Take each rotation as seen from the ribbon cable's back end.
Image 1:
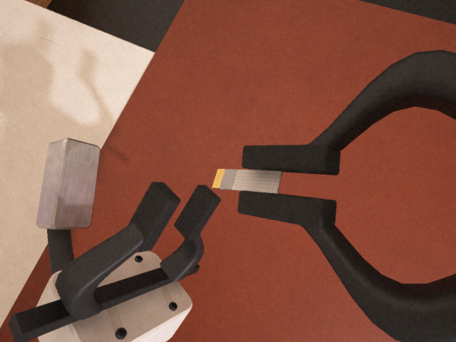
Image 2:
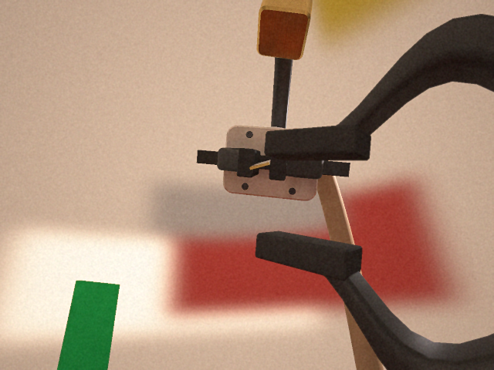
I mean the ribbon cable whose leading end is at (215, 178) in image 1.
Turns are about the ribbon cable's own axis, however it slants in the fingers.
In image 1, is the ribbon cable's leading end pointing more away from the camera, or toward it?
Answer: Away
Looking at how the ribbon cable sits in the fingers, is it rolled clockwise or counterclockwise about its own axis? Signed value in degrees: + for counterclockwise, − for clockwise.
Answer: -20
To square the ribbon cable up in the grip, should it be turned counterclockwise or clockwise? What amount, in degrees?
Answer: 20° counterclockwise
